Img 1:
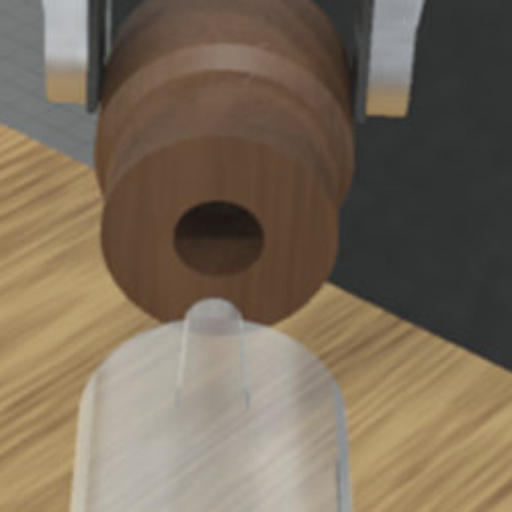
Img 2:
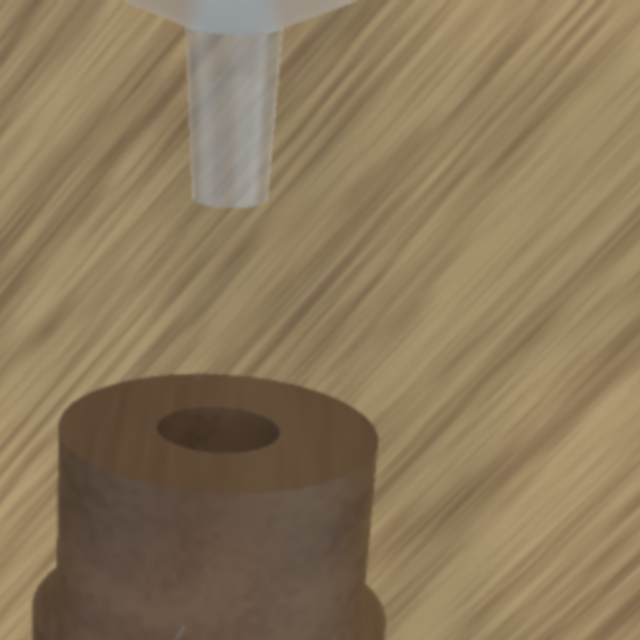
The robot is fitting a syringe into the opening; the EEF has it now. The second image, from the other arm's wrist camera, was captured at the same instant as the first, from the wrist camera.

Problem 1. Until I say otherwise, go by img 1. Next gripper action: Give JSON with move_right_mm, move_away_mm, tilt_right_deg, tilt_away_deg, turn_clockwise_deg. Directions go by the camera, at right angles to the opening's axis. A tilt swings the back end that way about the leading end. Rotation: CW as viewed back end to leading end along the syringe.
{"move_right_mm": 0.0, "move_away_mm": 2.7, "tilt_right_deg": -2, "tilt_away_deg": 0, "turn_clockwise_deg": 0}
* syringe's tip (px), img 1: (213, 321)
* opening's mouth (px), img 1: (218, 239)
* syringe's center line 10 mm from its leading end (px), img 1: (212, 402)
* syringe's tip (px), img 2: (230, 197)
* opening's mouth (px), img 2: (218, 429)
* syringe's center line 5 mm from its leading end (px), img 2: (232, 111)
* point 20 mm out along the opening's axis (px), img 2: (235, 108)
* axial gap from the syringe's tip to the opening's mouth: 15 mm
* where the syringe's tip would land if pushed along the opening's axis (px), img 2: (216, 445)
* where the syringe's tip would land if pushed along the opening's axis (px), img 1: (220, 212)
